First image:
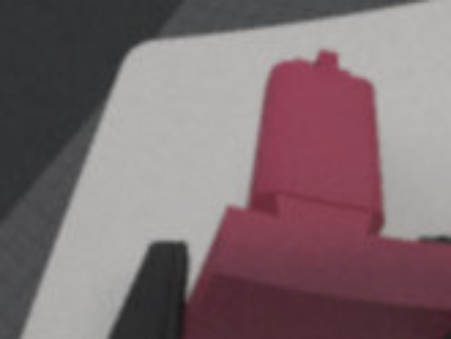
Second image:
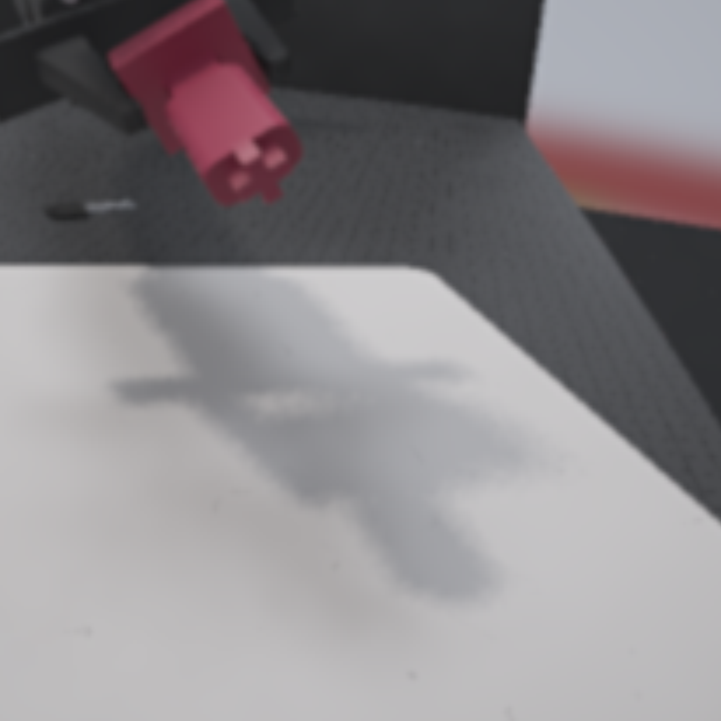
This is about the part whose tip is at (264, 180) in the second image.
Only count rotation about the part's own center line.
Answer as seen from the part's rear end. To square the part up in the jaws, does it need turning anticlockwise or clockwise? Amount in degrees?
15.8° anticlockwise

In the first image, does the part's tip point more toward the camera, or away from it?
Away
